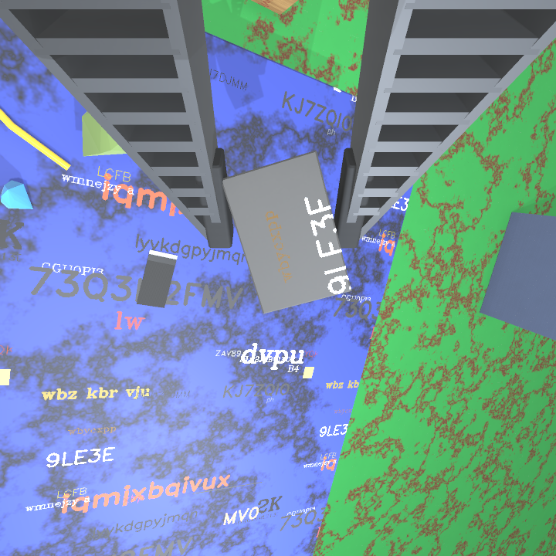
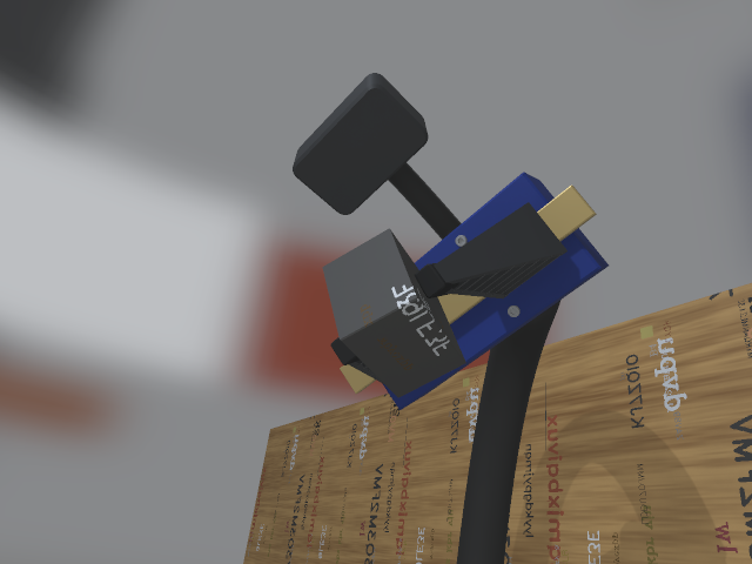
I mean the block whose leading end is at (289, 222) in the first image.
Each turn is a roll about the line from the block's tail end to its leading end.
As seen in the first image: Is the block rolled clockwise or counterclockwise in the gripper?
counterclockwise

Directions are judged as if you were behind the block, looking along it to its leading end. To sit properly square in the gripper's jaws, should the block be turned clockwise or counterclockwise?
clockwise

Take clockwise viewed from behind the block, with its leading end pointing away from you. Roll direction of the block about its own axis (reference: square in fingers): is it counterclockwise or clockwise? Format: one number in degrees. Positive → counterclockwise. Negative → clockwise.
16.2
